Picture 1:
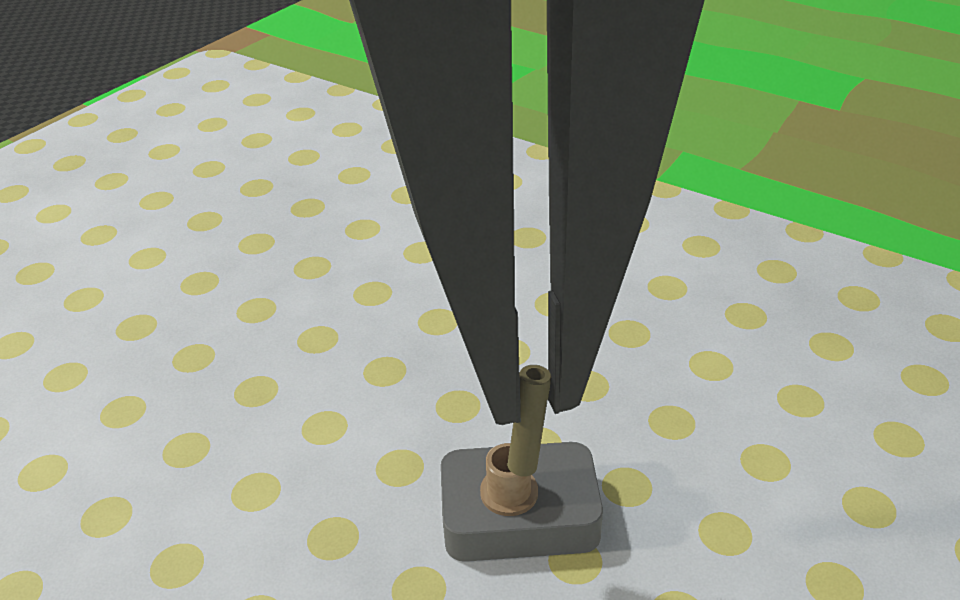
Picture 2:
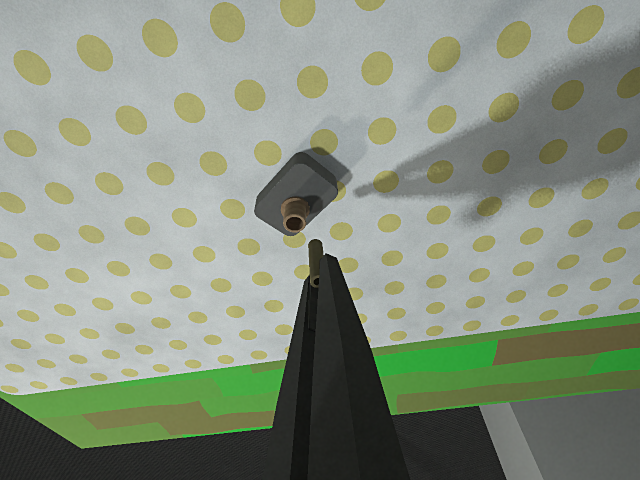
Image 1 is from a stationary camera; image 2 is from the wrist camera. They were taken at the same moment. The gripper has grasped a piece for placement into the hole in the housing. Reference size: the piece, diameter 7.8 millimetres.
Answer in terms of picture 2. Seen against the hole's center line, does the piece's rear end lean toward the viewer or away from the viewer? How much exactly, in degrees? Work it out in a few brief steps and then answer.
Tip at [315, 245]
30 mm back along its center line: [318, 280]
If it were straight, that would be at [316, 286]
The difference has a component of 5.7 px toward the viewer
At about 1.47 px/mm, that's 5.7 / 1.47 = 3.9 mm
Its rear end leans asin(3.9 / 30) = 7° that way, so its tip points away from the viewer
Answer: Toward, 7°
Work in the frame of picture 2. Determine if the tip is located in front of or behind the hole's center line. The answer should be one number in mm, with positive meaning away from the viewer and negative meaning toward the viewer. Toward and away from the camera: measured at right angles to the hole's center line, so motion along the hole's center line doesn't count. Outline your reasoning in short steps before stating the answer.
Picture 2: tip at [315, 245], hole at [294, 223]
Picture 1: tip at [522, 465], hole at [508, 459]
Let g be the gap along the axis, d the offset away from picture 2's camera, and s the offset to the right in picture 2
s ≈ 11.3 mm
In picture 2 it looks 11.0 mm out along the axis: 0.6 g + 0.8 d - 0.04 s = 11.0
In picture 1 it looks -1.8 mm out along the axis: 0.65 g - 0.52 d - 0.55 s = -1.8
Solving: g = 11.4 mm, d = 5.8 mm
Answer: 5.8
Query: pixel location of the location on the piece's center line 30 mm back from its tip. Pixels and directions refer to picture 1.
[535, 377]
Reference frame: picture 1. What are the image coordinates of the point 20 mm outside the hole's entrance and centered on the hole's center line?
[507, 409]
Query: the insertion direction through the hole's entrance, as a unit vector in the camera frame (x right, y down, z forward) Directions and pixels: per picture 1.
[0.03, 0.77, 0.63]
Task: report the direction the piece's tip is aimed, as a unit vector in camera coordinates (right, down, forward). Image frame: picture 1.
[-0.08, 0.82, 0.57]
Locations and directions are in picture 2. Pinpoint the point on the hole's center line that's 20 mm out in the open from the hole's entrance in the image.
[293, 247]
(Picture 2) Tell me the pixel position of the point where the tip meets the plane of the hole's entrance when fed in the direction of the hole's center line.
[314, 232]
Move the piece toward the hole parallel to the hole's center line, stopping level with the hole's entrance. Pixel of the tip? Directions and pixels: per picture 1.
[522, 493]
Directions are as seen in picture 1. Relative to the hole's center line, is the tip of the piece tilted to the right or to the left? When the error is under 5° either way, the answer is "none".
Left
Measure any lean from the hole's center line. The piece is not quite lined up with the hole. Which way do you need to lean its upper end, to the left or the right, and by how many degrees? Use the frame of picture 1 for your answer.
To the left, 6°
